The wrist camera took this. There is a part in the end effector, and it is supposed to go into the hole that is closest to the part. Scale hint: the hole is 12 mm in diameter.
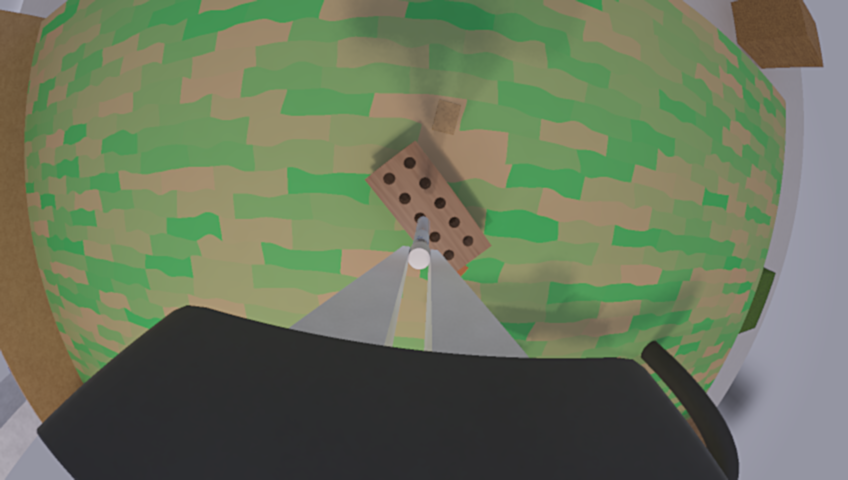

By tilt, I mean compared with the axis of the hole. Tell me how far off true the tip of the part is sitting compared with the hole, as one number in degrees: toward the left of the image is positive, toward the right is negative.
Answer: -6°
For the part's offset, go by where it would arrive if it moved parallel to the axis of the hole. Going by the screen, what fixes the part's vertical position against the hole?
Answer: Bring it lower
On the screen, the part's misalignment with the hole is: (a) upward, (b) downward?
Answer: (a) upward
